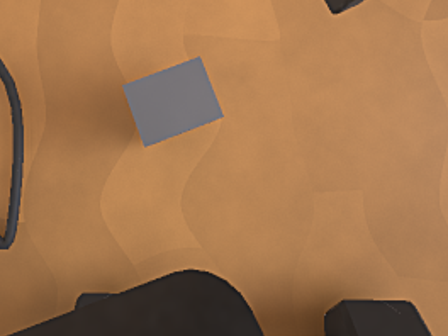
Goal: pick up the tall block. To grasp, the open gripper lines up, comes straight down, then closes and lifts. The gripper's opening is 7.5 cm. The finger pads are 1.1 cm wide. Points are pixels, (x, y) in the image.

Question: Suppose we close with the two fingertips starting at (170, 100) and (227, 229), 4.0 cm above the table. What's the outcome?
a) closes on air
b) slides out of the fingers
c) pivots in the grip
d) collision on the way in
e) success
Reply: d
